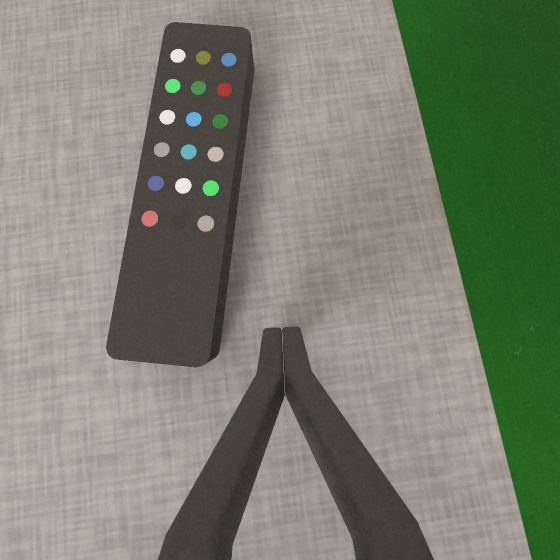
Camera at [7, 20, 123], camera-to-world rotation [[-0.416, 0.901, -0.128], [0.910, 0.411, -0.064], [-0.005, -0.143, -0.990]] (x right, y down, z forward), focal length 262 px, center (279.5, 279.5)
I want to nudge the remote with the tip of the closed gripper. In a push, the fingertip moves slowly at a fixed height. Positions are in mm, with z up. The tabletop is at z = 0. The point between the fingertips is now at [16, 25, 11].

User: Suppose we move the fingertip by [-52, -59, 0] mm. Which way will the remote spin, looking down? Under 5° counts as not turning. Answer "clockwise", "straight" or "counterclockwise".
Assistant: straight
